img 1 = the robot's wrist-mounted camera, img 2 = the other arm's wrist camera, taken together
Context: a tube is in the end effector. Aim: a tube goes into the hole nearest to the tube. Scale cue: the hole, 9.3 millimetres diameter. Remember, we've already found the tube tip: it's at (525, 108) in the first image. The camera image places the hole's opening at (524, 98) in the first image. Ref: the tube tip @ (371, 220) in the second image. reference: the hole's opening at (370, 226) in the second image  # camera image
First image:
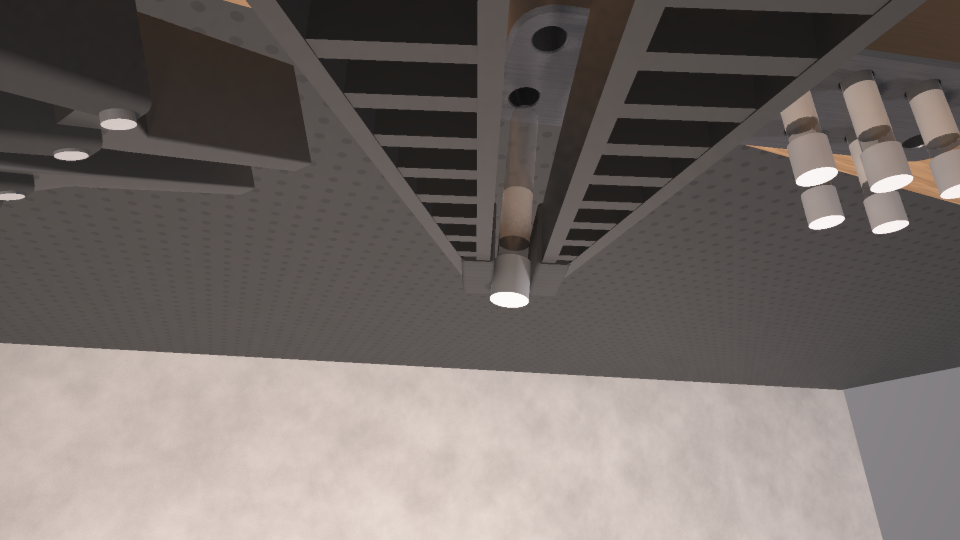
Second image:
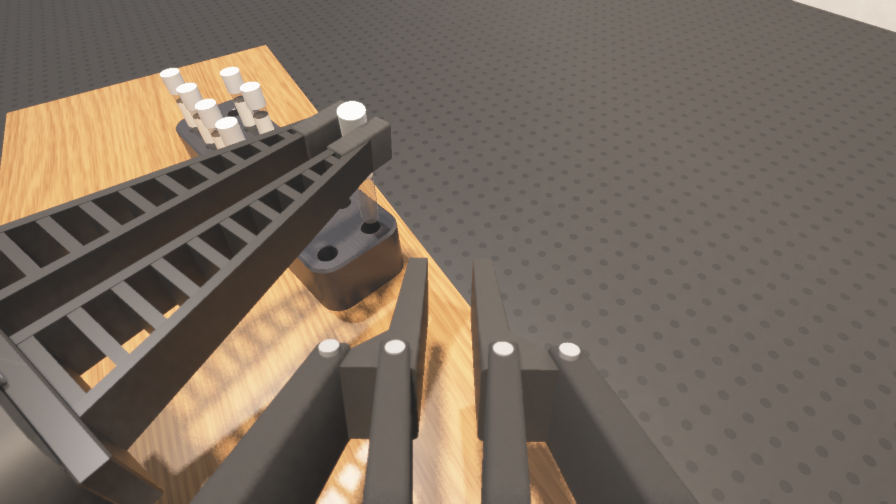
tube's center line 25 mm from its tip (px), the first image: (519, 176)
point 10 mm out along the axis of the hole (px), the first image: (526, 125)
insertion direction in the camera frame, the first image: [-0.03, -0.93, 0.37]
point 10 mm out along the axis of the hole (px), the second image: (366, 211)
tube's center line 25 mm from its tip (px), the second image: (364, 184)
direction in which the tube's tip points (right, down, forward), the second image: [-0.03, 0.56, 0.83]
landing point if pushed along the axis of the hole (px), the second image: (372, 224)
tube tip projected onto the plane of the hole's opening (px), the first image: (524, 100)

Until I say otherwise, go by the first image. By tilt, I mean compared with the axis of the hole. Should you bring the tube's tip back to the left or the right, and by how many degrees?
The left, 7°

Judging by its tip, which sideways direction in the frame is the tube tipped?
Right

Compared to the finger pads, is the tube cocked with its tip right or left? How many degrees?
3° right

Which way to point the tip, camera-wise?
Toward the camera.

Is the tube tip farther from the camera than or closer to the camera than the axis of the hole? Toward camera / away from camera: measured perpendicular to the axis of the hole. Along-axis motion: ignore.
farther

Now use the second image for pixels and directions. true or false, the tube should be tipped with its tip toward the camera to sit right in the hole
true

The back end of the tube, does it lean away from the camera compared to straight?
No
